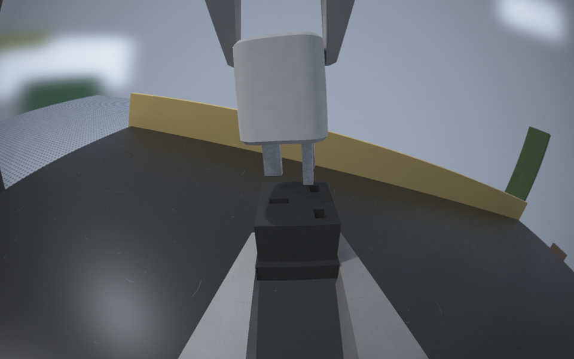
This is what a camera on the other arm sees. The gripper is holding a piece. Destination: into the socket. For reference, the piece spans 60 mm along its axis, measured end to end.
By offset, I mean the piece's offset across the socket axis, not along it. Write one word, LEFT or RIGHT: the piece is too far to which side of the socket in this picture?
LEFT
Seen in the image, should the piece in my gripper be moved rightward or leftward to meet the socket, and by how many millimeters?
Rightward, 3 mm
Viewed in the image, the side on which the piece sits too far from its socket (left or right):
Left
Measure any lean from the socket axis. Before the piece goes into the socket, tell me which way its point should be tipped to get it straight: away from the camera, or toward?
Away
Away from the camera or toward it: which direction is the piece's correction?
Toward the camera.
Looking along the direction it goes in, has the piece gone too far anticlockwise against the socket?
No
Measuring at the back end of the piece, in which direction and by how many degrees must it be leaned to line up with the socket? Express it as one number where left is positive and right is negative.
-2°
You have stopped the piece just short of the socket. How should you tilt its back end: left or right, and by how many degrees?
Right, 2°
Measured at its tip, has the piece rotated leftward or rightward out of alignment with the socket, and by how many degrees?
Rightward, 2°
